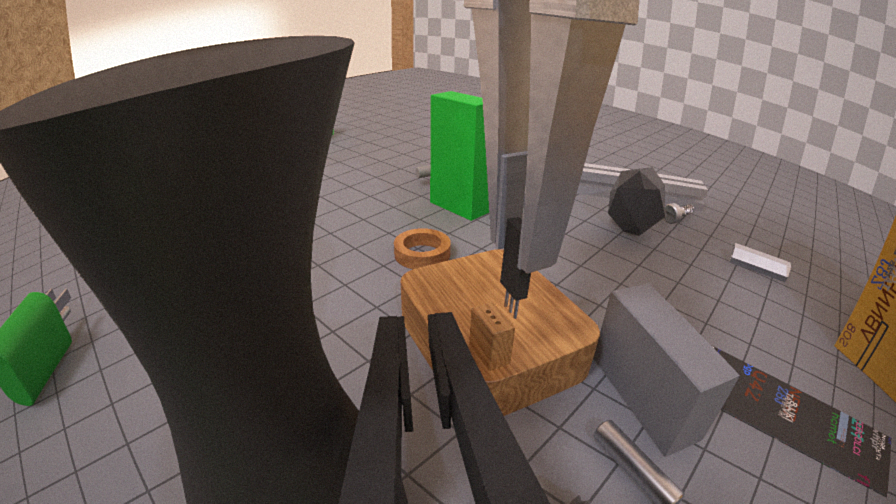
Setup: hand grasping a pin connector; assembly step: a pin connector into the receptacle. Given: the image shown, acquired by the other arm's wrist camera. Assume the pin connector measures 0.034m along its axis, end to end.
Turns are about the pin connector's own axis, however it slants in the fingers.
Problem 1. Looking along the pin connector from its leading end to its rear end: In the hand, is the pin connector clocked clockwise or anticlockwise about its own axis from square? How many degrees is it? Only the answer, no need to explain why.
Anticlockwise, 4.4 degrees
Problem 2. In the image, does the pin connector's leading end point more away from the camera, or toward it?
Away
